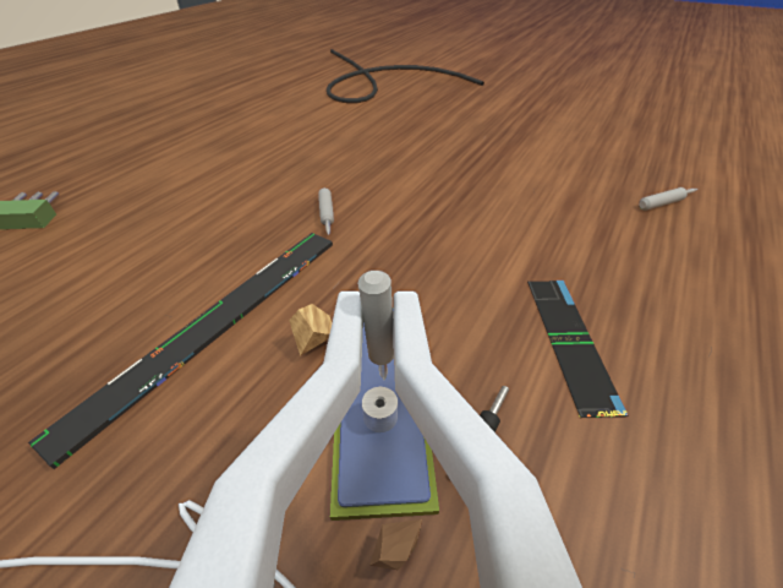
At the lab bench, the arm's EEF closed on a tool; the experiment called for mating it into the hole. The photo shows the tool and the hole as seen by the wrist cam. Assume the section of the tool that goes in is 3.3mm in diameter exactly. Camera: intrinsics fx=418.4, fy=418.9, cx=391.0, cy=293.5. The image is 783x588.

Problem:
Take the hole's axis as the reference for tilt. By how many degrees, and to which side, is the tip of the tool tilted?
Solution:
2° to the right
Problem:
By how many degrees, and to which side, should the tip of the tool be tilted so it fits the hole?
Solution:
2° to the left
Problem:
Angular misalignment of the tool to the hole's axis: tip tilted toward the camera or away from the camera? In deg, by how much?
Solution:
Away, 4 degrees
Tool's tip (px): (384, 379)
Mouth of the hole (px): (379, 401)
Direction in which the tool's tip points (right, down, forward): [0.04, 0.67, 0.74]
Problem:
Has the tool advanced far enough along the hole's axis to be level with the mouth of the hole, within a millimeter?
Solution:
No
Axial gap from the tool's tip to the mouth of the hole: 18 mm
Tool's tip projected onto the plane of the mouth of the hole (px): (385, 405)
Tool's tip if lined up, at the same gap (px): (378, 376)
